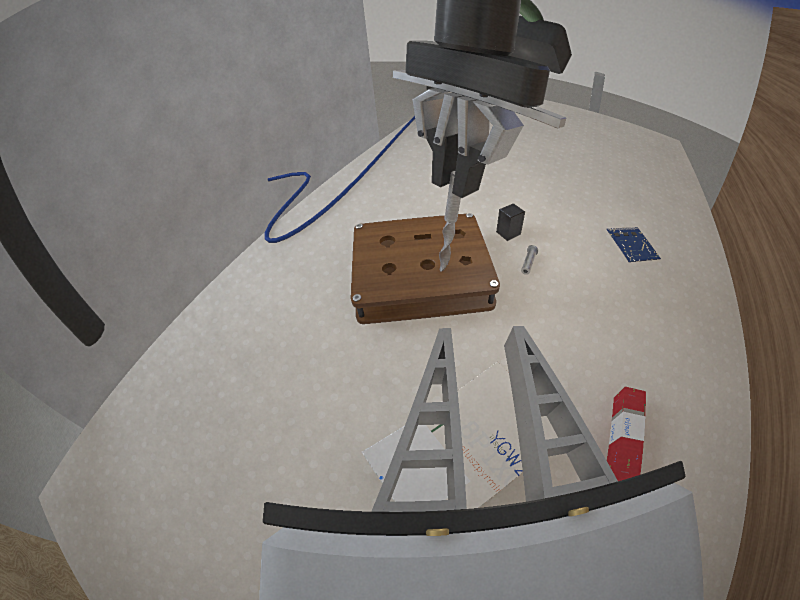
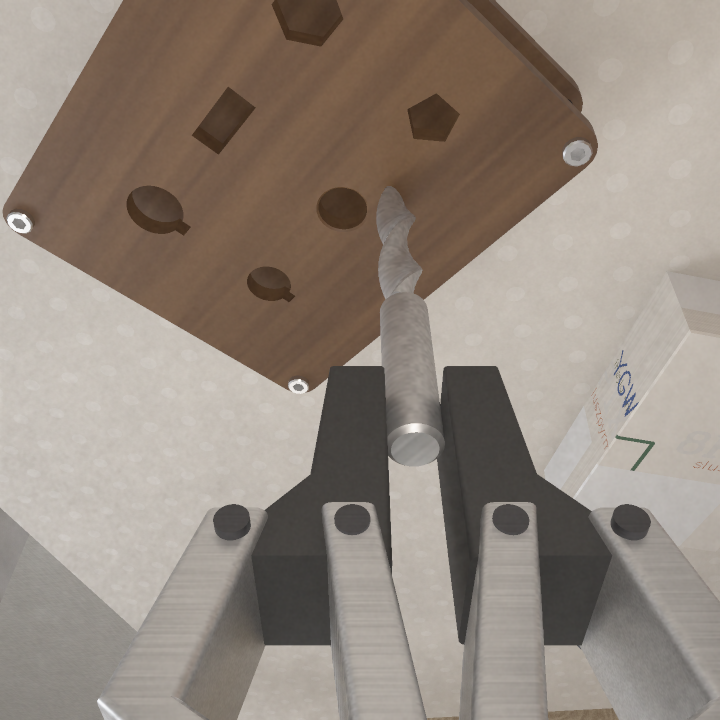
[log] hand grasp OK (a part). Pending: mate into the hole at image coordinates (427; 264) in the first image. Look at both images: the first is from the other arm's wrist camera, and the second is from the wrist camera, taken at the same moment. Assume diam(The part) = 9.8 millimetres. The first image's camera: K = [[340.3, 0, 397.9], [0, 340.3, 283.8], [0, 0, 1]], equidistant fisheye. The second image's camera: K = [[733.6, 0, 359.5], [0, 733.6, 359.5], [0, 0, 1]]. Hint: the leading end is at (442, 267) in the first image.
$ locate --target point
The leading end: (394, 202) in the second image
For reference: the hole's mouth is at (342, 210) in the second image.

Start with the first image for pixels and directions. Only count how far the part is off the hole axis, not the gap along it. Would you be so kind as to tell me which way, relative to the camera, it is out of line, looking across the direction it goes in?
Toward the camera

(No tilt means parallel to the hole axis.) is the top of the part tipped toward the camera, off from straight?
no

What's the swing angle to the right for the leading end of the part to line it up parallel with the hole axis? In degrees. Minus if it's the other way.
7

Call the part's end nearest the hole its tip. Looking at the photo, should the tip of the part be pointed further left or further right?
It should be pointed further right.
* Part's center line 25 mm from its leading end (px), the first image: (446, 244)
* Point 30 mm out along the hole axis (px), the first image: (427, 237)
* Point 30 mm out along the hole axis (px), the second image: (333, 282)
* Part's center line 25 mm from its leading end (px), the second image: (398, 250)
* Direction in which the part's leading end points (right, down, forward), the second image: [0.00, -0.62, 0.79]
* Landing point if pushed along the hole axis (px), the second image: (394, 198)
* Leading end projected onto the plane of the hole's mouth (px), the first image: (442, 269)

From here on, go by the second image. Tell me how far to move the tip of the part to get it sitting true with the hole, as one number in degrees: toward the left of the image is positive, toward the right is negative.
-3°

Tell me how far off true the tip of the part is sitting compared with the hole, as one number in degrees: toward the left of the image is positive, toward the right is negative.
3°

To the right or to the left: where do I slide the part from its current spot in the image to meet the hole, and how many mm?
To the left, 13.3 mm

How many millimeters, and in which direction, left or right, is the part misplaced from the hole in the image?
13.3 mm, right
